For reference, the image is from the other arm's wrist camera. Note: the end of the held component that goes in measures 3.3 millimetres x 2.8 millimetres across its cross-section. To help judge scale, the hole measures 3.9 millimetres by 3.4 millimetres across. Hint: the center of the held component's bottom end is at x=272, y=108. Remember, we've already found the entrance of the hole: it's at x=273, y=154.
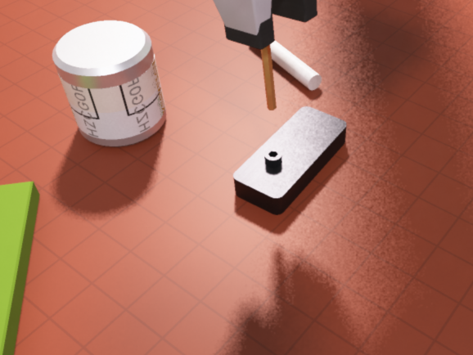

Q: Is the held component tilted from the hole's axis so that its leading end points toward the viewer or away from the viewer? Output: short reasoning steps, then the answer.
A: Leading end at x=272, y=108
20 mm back along its center line: x=266, y=54
If it were straight, that would be at x=270, y=57
The difference has a component of 3.9 px away from the viewer
At about 1.75 px/mm, that's 3.9 / 1.75 = 2.2 mm
Its top leans asin(2.2 / 20) = 6° that way, so its leading end points toward the viewer
Answer: toward
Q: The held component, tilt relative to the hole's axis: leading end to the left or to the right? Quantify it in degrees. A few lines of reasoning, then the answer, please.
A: Leading end at x=272, y=108
20 mm back along its center line: x=266, y=54
If it were straight, that would be at x=270, y=57
The difference has a component of 3.7 px to the left
At about 3.13 px/mm, that's 3.7 / 3.13 = 1.2 mm
Its top leans asin(1.2 / 20) = 3° that way, so its leading end points to the right
Answer: right, 3 degrees
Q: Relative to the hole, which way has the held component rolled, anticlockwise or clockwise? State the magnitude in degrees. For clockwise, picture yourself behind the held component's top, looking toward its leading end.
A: Hard to tell from this view: somewhere between 37 degrees clockwise and 3 degrees anticlockwise. I'd look again from closer, or from another side.
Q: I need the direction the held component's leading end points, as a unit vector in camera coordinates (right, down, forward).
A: [0.06, 0.74, 0.67]
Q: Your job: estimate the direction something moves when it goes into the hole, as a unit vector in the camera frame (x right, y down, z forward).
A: [0.00, 0.66, 0.75]
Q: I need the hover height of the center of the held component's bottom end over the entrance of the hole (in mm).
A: 21.3 mm
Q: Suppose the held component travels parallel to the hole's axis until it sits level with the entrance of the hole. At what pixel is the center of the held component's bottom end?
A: x=273, y=154
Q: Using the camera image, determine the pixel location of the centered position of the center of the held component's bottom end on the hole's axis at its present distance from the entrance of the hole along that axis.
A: x=271, y=108
